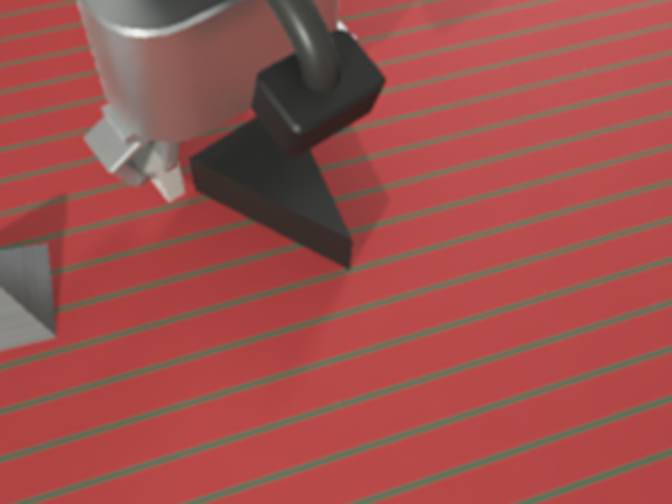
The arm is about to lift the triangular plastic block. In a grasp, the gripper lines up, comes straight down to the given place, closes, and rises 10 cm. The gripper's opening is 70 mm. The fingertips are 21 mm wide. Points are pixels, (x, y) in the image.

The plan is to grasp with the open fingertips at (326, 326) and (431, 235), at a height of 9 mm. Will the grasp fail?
Yes
